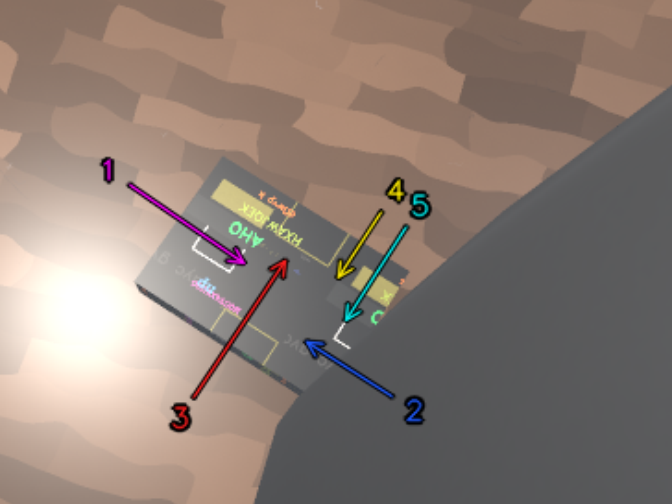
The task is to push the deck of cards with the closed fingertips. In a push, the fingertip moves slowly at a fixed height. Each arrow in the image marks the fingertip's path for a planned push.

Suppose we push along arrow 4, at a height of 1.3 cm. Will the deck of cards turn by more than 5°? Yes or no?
Yes
